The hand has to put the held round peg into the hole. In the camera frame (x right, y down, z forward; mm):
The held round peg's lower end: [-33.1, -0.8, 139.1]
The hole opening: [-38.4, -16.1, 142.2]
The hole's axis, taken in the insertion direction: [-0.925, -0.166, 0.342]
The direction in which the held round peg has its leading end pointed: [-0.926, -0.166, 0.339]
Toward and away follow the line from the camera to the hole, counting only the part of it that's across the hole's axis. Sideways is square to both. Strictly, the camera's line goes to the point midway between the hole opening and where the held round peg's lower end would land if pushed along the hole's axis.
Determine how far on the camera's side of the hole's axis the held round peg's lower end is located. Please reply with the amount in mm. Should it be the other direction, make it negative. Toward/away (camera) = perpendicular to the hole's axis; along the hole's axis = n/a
0.5
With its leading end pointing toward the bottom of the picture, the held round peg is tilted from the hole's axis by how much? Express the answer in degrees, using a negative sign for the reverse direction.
0
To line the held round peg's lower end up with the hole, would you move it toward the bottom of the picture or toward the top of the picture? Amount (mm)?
14.1 mm up
